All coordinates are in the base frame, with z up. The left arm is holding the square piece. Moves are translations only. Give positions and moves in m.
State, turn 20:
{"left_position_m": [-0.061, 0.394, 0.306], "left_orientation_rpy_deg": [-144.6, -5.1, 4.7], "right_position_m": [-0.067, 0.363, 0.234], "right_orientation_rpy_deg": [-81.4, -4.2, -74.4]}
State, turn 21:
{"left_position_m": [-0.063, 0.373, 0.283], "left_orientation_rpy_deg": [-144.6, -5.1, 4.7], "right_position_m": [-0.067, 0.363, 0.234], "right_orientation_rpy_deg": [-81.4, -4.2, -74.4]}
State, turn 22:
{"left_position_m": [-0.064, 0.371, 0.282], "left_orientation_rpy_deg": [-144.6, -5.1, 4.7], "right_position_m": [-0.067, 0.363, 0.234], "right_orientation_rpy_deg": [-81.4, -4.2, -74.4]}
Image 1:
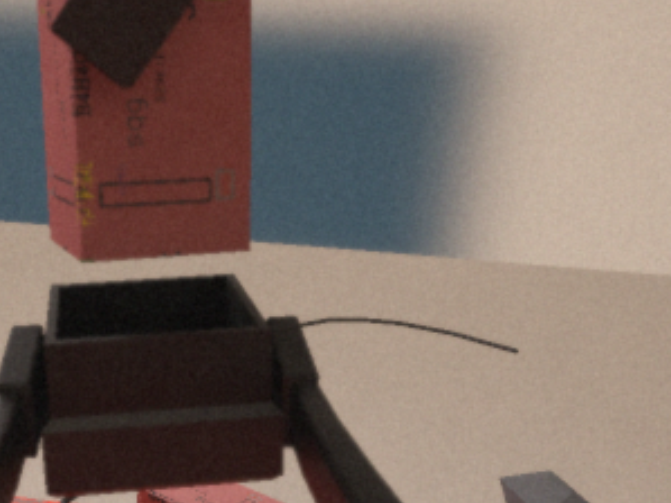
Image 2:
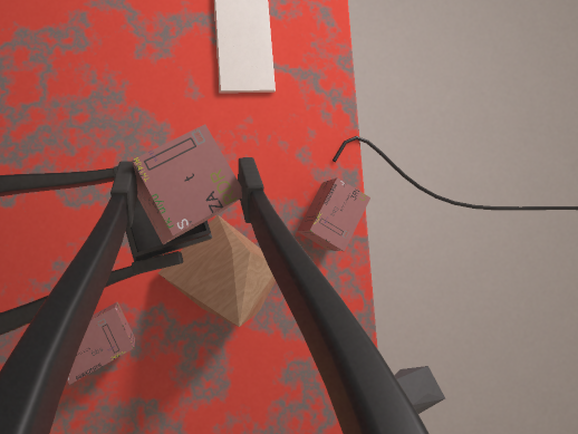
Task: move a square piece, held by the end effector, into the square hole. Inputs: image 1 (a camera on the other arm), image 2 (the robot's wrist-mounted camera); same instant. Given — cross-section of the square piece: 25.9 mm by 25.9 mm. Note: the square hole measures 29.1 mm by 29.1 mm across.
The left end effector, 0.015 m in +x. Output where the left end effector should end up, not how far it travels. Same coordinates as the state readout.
[-0.049, 0.371, 0.282]
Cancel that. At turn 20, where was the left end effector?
[-0.061, 0.394, 0.306]
